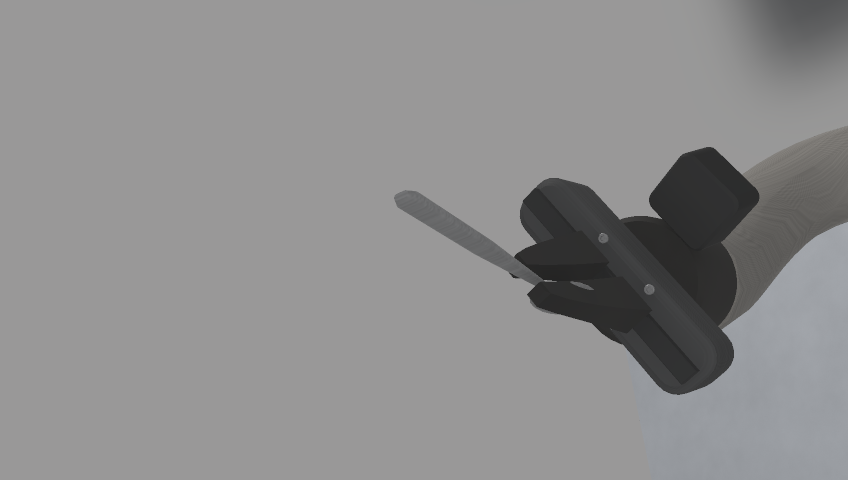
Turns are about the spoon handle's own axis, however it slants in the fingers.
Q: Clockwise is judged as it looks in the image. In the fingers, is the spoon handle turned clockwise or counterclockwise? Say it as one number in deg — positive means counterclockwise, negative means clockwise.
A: -24
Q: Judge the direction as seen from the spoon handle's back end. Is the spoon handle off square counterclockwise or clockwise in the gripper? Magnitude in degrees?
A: 24° counterclockwise
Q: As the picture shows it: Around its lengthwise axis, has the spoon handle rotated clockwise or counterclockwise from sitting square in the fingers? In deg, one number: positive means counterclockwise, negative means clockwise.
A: -24
